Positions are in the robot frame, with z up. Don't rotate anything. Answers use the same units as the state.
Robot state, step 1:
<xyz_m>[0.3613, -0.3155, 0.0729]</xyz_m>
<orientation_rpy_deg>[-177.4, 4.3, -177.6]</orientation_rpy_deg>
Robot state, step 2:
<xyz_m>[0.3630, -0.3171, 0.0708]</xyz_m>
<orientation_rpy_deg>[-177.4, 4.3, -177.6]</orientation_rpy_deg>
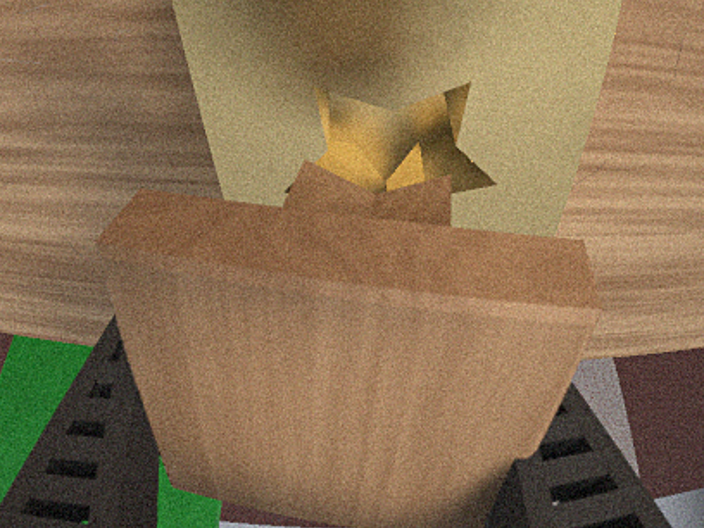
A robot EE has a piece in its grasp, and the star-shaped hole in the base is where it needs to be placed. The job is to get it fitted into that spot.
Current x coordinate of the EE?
0.3630
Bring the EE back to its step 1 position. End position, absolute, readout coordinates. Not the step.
[0.3613, -0.3155, 0.0729]
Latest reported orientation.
[-177.4, 4.3, -177.6]
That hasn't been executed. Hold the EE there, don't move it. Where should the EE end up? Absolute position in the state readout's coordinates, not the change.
[0.3630, -0.3171, 0.0708]
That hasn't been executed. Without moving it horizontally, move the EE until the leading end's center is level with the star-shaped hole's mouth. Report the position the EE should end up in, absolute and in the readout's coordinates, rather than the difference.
[0.3630, -0.3171, 0.0484]
